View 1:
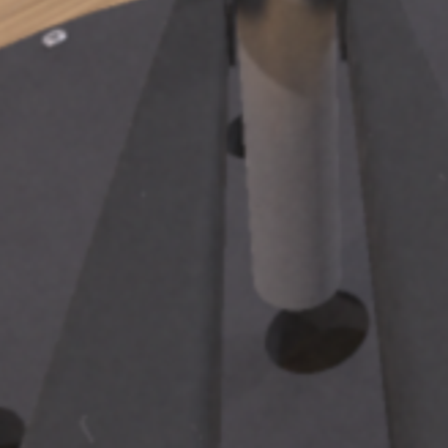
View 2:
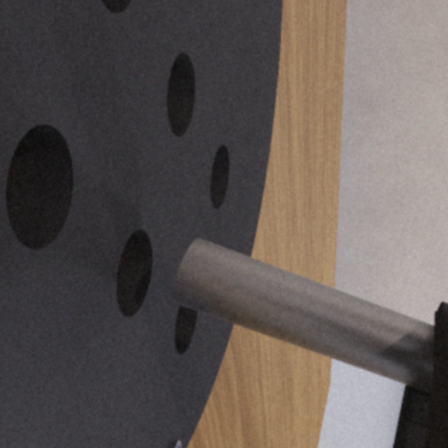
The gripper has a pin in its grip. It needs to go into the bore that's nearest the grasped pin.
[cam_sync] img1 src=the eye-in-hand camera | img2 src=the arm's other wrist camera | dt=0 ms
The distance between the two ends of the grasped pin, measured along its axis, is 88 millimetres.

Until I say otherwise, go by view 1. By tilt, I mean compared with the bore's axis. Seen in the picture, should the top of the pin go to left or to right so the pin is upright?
left
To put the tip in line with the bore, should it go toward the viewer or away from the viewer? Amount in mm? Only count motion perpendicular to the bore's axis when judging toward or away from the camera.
3.1 mm toward
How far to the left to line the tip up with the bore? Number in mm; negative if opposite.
-0.2
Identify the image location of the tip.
(297, 277)
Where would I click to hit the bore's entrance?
(317, 330)
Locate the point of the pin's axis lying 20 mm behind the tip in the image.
(292, 165)
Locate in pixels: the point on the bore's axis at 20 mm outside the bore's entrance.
(281, 225)
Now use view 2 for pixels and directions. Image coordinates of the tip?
(186, 270)
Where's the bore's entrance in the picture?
(135, 273)
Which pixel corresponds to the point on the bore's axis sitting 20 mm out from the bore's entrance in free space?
(251, 290)
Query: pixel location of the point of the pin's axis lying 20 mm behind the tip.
(293, 309)
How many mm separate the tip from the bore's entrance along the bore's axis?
7.7 mm
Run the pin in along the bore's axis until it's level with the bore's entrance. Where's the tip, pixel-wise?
(142, 263)
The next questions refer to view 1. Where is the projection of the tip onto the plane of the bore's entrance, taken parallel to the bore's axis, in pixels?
(310, 316)
